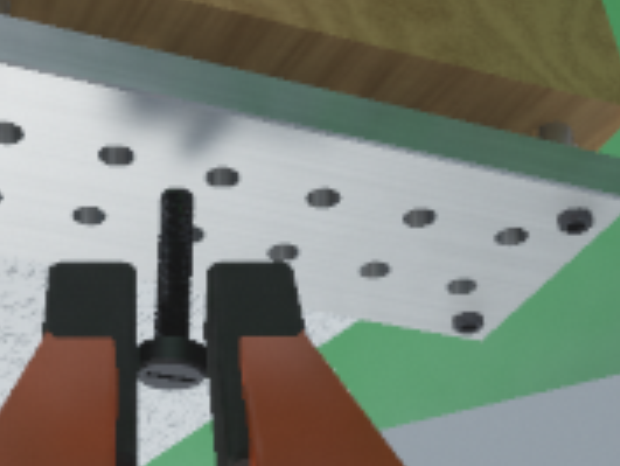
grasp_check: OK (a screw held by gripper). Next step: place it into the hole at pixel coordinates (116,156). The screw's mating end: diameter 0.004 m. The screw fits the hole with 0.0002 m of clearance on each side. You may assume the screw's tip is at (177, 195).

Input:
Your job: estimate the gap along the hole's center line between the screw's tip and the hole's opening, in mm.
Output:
5

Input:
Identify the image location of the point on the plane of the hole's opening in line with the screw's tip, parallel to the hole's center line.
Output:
(178, 163)

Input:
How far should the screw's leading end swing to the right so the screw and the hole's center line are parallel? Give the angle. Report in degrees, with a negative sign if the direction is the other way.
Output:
0

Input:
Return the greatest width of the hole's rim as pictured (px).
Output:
37

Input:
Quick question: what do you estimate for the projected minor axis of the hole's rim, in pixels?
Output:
22

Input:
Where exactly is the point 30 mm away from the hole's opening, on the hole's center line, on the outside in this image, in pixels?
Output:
(98, 396)

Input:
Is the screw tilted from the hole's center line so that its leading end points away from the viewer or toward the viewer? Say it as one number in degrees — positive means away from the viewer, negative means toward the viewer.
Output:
-3

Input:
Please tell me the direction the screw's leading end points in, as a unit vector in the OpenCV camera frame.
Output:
[0.01, -0.78, 0.63]
